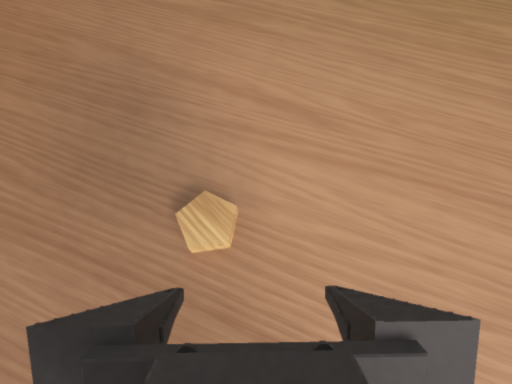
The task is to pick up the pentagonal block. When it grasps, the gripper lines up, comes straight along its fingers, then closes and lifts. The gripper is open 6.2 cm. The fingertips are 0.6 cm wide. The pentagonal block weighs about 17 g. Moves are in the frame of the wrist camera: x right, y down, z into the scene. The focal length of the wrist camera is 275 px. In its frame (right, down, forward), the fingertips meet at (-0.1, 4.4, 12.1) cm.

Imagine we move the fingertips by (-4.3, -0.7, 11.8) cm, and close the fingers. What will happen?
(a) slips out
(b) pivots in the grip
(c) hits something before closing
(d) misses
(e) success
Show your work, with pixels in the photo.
Open fingertips: (170, 235) and (241, 235)
Their height above the table: 0.6 cm
Way in: clear.
The fingers overlap it by 1.3 cm from their tips.
Width at the pads: 4.1 cm
Once gripped, the pads press on it about 20° from head-on.
Weight: about 17 g
Center of mass: (208, 222)
The pads can hold that.
Answer: e

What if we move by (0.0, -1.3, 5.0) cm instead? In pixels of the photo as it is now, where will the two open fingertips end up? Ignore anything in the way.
(205, 242) and (304, 241)

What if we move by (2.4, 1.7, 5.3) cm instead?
(244, 290) and (342, 288)

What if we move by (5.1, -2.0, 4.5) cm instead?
(288, 233) and (390, 232)

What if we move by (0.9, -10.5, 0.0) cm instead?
(204, 54) and (345, 53)

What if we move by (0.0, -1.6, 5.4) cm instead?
(206, 238) and (303, 236)

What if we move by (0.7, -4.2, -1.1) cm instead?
(193, 199) and (349, 197)

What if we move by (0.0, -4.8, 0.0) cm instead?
(184, 184) and (324, 183)
